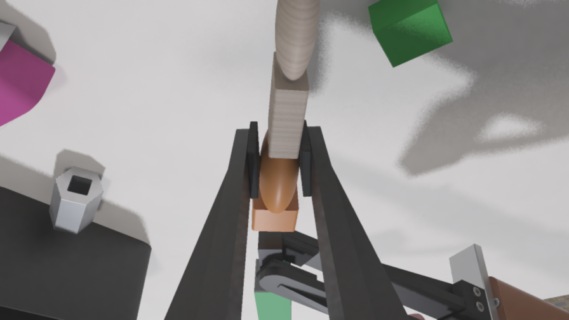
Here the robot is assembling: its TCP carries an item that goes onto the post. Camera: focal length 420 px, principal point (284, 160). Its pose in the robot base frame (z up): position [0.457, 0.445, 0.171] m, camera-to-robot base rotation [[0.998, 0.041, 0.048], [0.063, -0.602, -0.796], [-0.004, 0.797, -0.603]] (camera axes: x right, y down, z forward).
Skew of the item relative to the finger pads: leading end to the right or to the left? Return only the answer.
Left
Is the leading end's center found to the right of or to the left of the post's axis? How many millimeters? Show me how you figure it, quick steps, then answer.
Leading end at (273, 214), post at (270, 238)
Gap along the axis ≈ 16.5 mm
Pushed straight on, it lands at (274, 237)
Its miss has a component of 4.5 px to the right
Scale that way ≈ 2.5 px/mm
Offset = 4.5 / 2.5 = 1.8 mm
Answer: 1.8 mm right
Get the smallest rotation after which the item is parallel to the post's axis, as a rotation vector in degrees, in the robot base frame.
[4, 1, 6]
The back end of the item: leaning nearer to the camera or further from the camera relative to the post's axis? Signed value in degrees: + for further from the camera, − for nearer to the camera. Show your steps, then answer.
Leading end at (273, 214)
50 mm back along its center line: (286, 107)
If it were straight, that would be at (266, 115)
The difference has a component of 7.7 px further from the camera
At about 2.39 px/mm, that's 7.7 / 2.39 = 3.2 mm
Its back end leans asin(3.2 / 50) = 4° that way, so its leading end points nearer to the camera
Answer: 4
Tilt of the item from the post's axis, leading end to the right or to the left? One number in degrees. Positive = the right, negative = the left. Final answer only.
-7
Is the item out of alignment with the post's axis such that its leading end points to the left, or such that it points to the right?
Left
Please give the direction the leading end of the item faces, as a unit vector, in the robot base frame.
[-0.03, -0.99, 0.14]
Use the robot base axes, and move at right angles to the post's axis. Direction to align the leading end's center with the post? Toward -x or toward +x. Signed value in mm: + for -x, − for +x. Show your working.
Move to the right ≈ -1.8 mm, along [0.99, 0.07, -0.09]
Move further from the camera ≈ -0.6 mm, along [-0.08, -0.07, -0.99]
x: -1.8 × 0.99 + -0.6 × -0.08 = -1.7 mm
Answer: 1.7
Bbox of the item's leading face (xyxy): [251, 197, 295, 232]
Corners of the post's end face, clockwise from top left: (258, 228), (282, 228), (281, 249), (257, 249)
